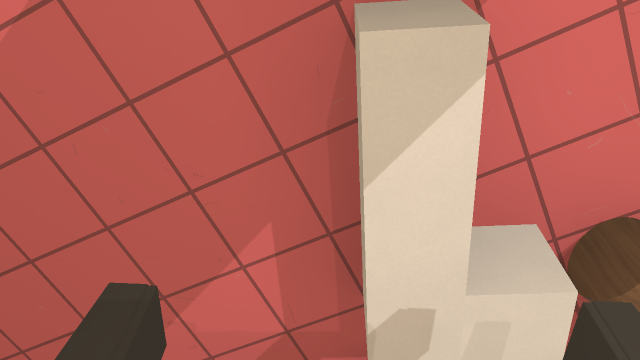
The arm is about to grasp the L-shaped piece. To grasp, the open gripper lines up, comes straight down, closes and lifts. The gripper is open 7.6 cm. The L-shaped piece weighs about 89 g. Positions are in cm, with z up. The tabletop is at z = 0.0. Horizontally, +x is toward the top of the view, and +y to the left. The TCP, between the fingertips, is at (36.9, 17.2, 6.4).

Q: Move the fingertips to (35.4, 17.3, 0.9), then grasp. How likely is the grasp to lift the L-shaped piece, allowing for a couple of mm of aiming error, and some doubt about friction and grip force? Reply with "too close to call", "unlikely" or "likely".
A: unlikely

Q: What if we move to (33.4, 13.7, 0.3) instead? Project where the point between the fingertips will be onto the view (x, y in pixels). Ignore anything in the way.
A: (461, 272)
